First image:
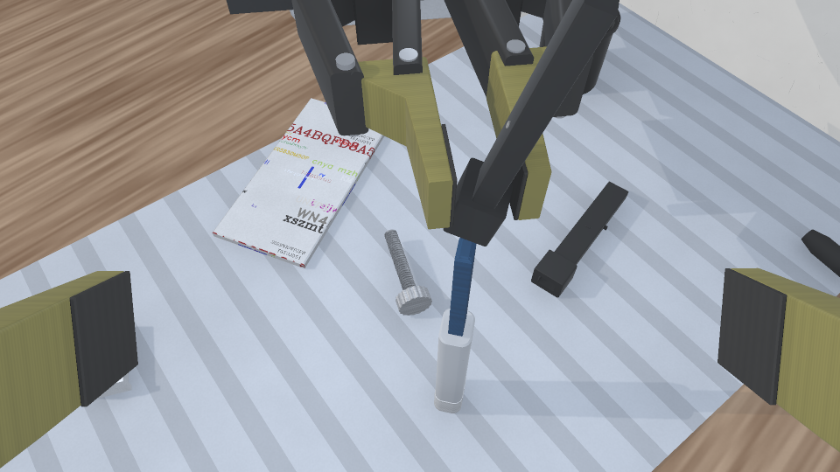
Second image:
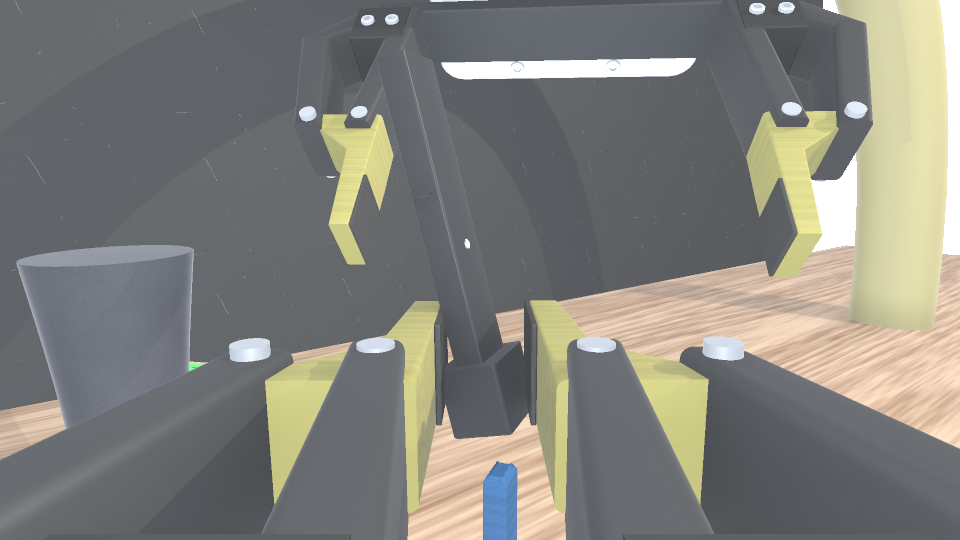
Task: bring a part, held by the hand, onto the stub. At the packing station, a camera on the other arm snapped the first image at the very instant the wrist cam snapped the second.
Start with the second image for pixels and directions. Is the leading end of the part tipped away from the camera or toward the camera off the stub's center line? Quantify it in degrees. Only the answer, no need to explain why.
toward, 4.8°

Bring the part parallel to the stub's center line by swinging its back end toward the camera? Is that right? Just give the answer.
yes

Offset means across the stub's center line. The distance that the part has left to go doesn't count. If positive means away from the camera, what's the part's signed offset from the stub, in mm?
-1.9 mm

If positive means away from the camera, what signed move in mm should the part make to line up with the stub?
+1.9 mm

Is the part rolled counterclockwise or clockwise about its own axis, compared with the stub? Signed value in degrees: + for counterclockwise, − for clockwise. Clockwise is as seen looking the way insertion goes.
-2.4

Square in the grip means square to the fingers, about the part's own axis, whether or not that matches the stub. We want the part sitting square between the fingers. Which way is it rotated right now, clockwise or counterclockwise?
Right now it's rotated clockwise, by 22.6°.

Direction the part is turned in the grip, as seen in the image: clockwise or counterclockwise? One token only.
clockwise

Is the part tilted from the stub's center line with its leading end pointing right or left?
right

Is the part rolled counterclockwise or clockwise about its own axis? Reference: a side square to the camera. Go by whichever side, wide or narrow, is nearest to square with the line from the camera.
clockwise
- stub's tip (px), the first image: (466, 248)
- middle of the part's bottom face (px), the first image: (470, 217)
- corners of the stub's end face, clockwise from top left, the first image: (461, 236), (475, 239), (471, 259), (456, 257)
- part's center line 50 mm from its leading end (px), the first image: (560, 64)
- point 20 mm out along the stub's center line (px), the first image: (471, 199)
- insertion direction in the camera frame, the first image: [0.00, 0.58, 0.82]
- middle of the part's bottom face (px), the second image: (496, 420)
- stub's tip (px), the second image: (500, 469)
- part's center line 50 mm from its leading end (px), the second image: (427, 149)
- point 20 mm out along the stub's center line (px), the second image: (500, 367)
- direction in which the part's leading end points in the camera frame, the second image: [0.24, 0.97, 0.08]
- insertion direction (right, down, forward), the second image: [0.01, 0.99, 0.17]
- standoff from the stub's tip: 10.6 mm
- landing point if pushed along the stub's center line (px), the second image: (496, 474)
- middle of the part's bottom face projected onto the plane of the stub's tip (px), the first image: (467, 241)
